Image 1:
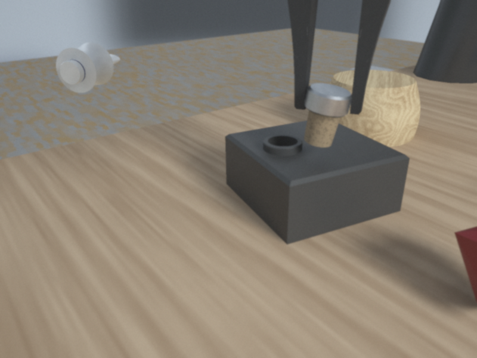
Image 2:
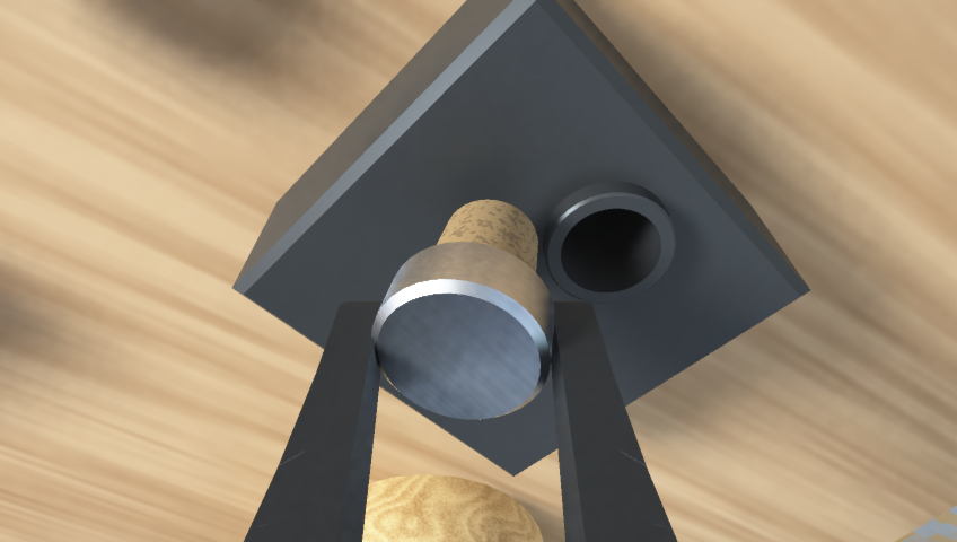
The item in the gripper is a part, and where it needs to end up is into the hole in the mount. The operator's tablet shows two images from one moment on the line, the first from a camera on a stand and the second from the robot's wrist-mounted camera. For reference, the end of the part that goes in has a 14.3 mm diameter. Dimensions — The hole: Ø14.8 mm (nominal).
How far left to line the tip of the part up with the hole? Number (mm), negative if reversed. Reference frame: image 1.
16.6

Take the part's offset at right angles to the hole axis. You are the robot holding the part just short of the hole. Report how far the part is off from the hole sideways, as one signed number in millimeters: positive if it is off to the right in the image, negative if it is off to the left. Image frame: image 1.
+16.6 mm

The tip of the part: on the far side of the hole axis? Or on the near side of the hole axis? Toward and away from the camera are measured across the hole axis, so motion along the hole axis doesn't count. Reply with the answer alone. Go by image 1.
near side

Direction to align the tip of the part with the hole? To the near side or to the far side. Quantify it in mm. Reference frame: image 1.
7.5 mm to the far side
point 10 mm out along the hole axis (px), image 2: (623, 292)
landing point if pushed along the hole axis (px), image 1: (317, 148)

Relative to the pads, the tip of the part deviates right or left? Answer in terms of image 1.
left
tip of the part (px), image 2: (491, 241)

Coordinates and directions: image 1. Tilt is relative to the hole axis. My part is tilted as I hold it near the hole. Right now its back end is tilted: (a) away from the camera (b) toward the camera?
b
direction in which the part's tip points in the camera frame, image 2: [0.16, -0.55, 0.82]
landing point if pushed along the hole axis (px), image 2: (490, 228)
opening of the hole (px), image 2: (610, 252)

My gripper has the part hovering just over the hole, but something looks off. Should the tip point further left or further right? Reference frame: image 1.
Further right.
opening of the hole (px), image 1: (282, 141)
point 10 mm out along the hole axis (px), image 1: (283, 121)
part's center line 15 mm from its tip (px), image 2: (473, 305)
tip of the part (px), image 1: (317, 141)

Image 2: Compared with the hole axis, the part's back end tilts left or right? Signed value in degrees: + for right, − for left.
-9

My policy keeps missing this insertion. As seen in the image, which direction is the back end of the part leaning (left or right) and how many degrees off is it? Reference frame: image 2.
Left, 9 degrees

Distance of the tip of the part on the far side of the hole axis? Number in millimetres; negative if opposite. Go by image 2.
-7.7

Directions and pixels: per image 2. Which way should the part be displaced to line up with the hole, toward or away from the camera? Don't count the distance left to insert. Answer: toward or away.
away
